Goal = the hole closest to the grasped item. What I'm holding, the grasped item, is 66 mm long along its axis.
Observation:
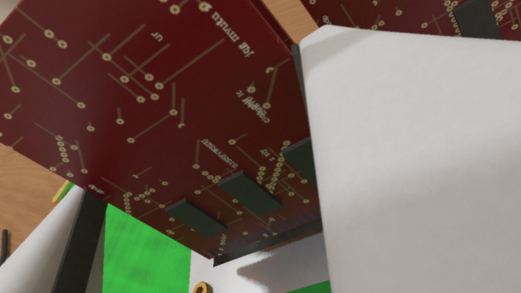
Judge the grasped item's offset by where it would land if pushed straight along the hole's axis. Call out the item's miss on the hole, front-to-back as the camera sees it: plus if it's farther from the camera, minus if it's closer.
-4.7 mm
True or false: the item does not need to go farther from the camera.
False
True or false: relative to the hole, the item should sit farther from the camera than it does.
True
